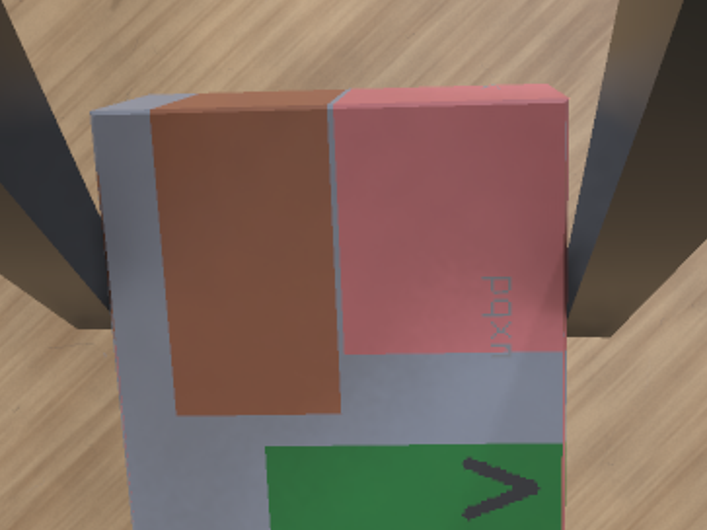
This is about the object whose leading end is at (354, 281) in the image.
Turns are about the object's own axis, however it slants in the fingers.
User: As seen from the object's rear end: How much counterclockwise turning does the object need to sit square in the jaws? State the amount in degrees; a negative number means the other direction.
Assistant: -2
